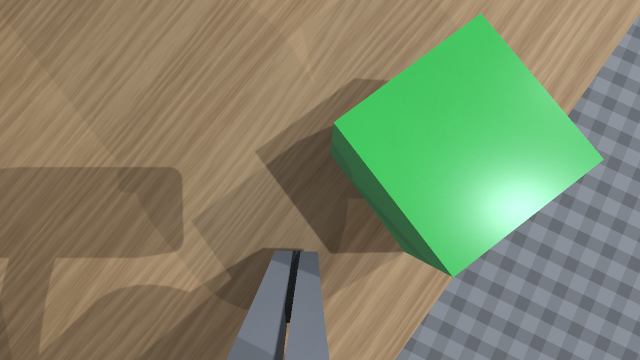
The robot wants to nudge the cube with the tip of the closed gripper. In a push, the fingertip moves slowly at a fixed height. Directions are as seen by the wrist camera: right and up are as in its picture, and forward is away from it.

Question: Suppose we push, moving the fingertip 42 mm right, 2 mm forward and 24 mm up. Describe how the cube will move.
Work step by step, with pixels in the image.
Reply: The push goes from (297, 258) to (402, 196).
In the image, it goes mostly right.
The center of mass is at (435, 156). Projected to the push's height, it's at (420, 163).
The push's line passes below the center of mass.
Pushing right, below the center of mass, turns it counterclockwise.
Answer: It slides, and turns counterclockwise by about 15° (seen from above).

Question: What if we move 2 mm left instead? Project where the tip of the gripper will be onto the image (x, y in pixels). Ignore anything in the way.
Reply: (292, 258)

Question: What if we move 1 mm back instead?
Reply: (296, 258)
